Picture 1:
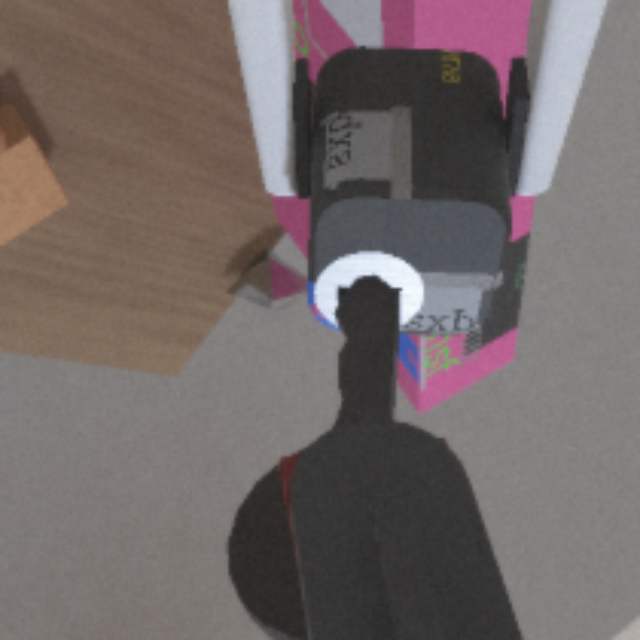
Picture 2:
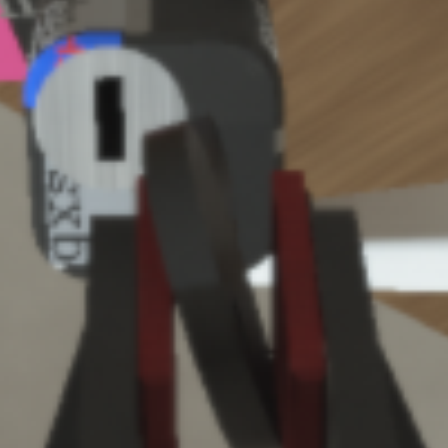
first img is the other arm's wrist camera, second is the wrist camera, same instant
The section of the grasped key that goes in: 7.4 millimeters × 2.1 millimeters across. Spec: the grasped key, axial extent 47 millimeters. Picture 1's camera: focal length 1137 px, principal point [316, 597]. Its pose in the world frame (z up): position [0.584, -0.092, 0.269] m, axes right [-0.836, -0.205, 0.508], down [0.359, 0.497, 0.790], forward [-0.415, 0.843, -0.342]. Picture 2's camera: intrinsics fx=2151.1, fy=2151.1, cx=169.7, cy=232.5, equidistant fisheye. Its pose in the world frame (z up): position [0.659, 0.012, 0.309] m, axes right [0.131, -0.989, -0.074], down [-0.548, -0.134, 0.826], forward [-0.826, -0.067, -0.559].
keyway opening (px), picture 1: [369, 294]
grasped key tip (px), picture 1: [368, 282]
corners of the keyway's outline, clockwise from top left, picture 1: [337, 285], [401, 287], [399, 303], [336, 300]
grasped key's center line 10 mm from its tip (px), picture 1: [363, 349]
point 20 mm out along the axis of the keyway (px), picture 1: [368, 422]
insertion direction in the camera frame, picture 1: [0.03, -0.86, 0.51]
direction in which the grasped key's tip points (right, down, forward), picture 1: [0.08, -0.86, 0.51]
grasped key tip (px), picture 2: [206, 137]
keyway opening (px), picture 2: [109, 119]
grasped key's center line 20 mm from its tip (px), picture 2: [211, 218]
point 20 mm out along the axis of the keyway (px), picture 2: [105, 207]
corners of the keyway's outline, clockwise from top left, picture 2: [93, 77], [122, 76], [126, 160], [96, 160]
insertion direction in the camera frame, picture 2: [-0.01, -0.40, 0.92]
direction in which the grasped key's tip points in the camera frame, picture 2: [0.00, -0.35, 0.94]
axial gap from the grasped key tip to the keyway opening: 6.8 mm
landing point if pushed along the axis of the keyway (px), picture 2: [205, 109]
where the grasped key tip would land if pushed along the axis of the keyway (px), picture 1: [368, 240]
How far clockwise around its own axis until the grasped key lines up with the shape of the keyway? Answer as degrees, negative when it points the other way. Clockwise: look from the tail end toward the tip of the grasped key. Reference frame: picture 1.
16.2
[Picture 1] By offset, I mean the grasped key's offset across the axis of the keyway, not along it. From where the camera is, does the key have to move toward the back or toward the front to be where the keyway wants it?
back
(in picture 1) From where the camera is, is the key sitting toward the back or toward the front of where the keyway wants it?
front
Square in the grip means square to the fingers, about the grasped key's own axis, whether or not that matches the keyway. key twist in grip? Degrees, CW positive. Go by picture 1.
-16.2°
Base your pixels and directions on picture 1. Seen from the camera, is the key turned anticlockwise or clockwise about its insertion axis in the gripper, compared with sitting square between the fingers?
Anticlockwise
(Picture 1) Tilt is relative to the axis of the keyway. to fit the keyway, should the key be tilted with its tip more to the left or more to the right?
left
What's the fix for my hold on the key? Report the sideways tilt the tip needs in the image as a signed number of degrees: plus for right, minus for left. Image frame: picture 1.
-3.0°
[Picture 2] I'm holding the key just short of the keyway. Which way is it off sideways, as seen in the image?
Right.
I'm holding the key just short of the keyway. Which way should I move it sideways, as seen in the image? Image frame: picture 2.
Left.
